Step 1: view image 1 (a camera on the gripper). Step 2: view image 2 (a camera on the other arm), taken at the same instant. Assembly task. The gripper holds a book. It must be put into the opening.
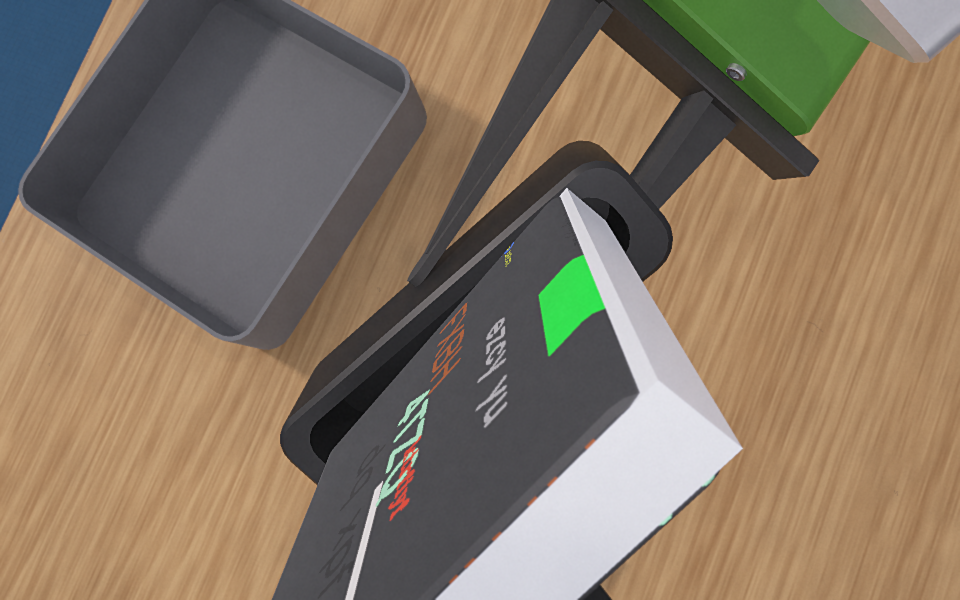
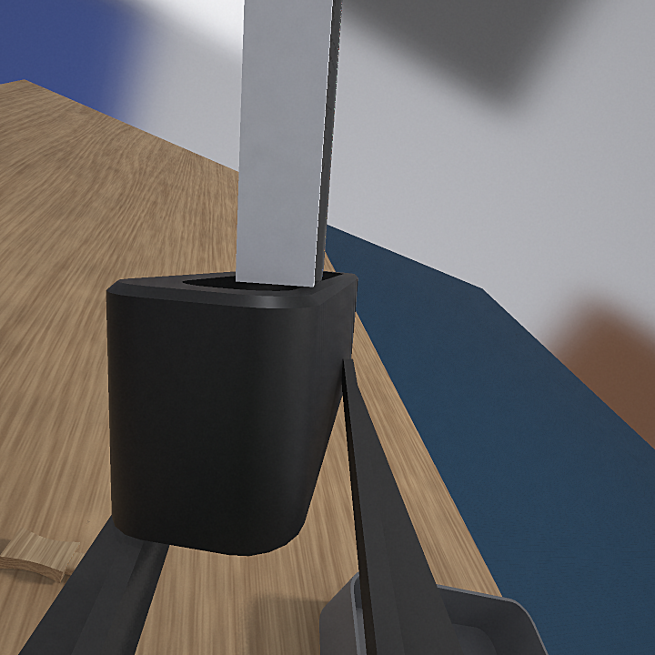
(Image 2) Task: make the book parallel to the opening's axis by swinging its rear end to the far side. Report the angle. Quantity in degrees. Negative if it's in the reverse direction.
0
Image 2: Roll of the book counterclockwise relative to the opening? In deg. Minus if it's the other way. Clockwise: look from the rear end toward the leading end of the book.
8
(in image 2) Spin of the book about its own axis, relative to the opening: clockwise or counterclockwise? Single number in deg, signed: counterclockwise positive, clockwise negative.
8
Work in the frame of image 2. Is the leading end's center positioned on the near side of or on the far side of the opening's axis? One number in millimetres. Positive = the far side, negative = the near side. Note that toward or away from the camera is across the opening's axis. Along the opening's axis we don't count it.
1.4
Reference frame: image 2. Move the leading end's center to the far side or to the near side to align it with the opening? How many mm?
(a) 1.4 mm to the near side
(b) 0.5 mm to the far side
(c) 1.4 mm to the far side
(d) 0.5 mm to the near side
a
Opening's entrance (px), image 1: (461, 345)
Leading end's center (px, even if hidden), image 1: (455, 350)
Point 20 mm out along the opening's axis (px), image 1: (456, 386)
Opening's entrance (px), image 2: (295, 275)
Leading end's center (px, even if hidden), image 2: (296, 272)
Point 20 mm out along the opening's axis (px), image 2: (300, 186)
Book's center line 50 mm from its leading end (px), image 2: (310, 39)
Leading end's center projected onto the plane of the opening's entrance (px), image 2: (296, 275)
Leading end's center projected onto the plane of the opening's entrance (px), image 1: (456, 349)
